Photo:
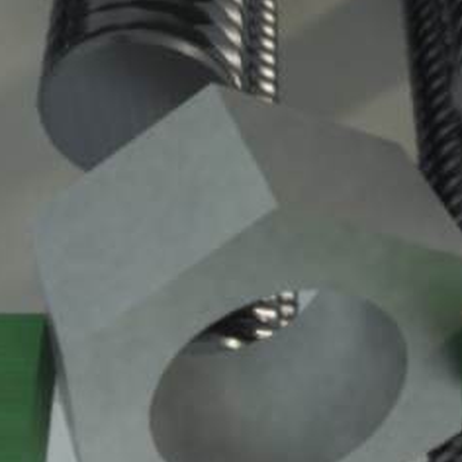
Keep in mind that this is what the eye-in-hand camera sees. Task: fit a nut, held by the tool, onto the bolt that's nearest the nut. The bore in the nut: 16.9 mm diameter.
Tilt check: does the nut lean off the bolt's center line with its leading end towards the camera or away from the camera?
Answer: away

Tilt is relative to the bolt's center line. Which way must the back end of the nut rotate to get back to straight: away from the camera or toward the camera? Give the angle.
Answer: Away from the camera, 11°

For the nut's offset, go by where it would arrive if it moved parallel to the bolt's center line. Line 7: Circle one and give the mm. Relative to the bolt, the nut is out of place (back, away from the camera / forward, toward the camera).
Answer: Back, away from the camera, 1.7 mm

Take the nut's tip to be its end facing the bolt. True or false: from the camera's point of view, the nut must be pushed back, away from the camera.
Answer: False

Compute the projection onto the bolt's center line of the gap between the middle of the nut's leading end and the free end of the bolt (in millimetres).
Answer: 12.3 mm

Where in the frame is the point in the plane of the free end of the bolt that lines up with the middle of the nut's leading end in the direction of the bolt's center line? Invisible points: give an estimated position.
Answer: (224, 141)

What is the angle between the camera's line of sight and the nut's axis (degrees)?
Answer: 42°

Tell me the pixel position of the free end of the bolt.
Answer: (141, 119)

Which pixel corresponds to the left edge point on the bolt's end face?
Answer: (44, 113)

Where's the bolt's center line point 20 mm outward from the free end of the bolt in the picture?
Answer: (123, 331)

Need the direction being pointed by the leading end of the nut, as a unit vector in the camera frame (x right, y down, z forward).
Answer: [-0.28, -0.64, 0.71]

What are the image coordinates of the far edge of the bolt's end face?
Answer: (140, 187)

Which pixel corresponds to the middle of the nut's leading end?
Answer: (221, 264)

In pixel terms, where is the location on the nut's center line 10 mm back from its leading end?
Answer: (263, 358)

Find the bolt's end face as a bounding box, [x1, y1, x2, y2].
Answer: [44, 42, 238, 187]

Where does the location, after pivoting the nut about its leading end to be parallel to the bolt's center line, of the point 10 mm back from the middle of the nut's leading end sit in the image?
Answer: (218, 380)
